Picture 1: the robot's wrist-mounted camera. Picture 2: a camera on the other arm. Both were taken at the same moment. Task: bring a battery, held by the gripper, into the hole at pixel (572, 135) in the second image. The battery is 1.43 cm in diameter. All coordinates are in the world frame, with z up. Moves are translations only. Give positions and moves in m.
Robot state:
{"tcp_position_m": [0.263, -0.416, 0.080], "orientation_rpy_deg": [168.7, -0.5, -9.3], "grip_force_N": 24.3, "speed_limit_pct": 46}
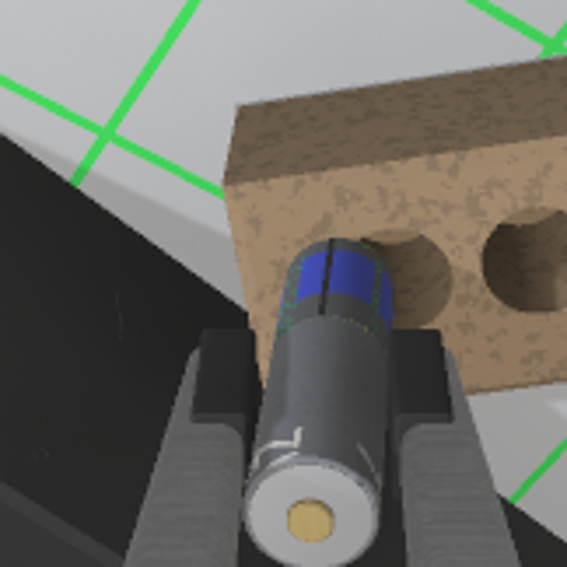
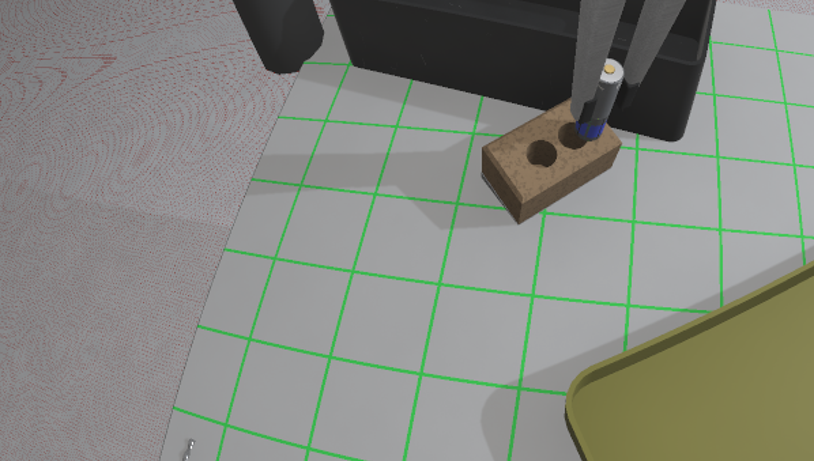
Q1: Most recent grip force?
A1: 24.3 N
